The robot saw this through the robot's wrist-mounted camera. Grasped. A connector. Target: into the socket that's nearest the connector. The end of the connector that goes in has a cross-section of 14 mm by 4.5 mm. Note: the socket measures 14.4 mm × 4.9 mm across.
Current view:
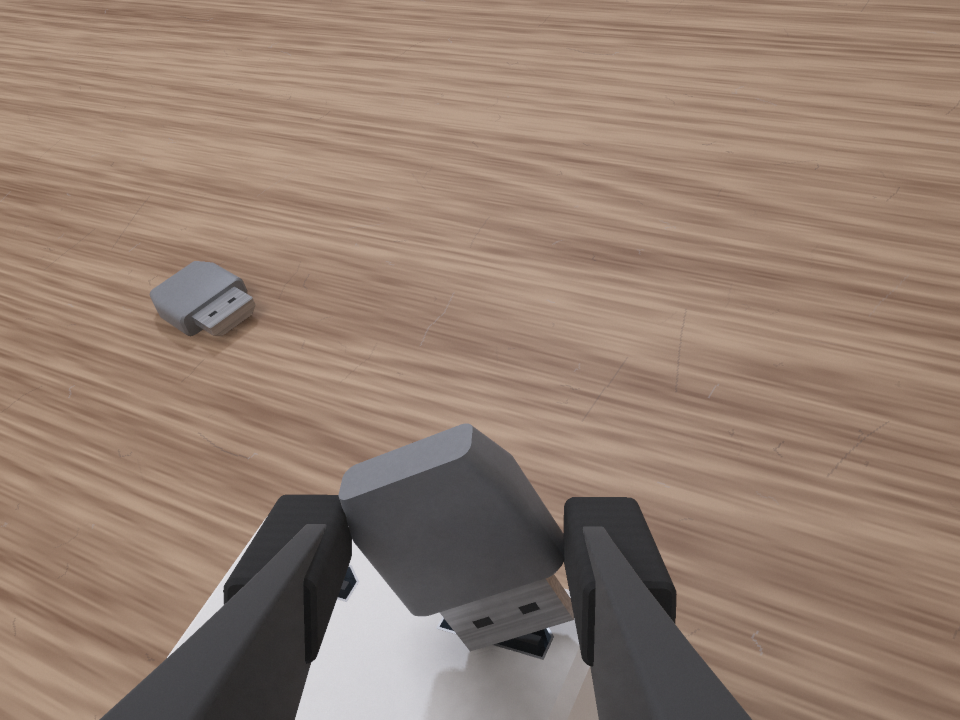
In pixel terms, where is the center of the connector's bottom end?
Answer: (522, 622)

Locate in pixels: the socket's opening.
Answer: (497, 625)

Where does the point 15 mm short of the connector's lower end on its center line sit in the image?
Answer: (464, 543)

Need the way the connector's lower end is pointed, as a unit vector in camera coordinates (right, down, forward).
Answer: [0.47, 0.73, 0.50]

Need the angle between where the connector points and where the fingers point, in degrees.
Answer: 69

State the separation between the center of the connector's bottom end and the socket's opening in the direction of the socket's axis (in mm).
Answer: 2

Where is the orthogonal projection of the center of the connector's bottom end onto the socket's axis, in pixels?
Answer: (494, 616)

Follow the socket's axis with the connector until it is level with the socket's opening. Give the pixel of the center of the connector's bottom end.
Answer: (525, 632)

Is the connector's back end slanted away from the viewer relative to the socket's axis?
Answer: yes

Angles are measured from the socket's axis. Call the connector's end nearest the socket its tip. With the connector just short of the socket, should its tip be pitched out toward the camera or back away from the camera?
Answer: Back away from the camera

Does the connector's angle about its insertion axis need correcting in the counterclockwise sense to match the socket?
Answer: No.

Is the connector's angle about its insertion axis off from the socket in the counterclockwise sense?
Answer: Yes.

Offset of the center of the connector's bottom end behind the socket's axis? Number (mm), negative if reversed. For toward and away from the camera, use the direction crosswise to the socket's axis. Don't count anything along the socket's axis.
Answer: -2

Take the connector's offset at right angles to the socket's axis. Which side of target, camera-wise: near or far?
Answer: Near.

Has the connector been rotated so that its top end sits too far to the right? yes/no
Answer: no
